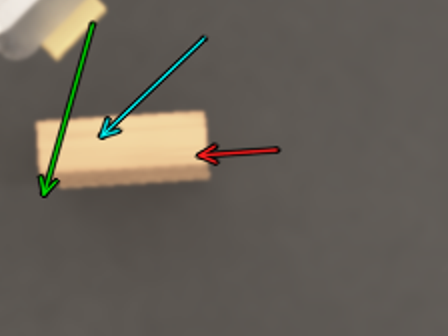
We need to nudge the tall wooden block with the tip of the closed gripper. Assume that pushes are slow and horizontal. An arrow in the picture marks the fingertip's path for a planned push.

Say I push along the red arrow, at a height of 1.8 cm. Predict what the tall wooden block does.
It slides along with almost no turn.
